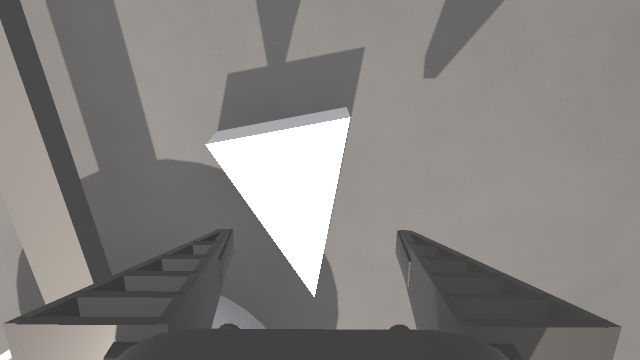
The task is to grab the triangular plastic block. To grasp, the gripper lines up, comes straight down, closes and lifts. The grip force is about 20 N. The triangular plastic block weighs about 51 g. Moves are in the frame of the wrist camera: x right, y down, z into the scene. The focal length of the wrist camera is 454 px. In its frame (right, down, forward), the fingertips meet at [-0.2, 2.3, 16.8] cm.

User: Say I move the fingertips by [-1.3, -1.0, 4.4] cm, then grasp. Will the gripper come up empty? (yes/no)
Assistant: no

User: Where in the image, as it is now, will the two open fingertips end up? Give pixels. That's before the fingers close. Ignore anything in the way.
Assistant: [224, 205] and [352, 206]

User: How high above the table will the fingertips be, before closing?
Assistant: 0.7 cm

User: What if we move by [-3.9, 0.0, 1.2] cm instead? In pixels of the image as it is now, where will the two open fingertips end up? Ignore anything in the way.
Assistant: [140, 236] and [292, 237]

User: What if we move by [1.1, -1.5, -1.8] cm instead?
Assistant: [257, 201] and [438, 202]

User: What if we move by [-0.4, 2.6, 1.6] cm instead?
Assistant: [231, 299] and [380, 300]

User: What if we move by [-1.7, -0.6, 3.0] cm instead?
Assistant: [208, 218] and [346, 219]

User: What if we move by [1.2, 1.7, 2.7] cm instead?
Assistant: [273, 272] and [413, 273]

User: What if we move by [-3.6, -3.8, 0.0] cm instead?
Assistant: [137, 137] and [299, 139]

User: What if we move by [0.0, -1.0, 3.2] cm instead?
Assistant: [247, 208] and [384, 209]
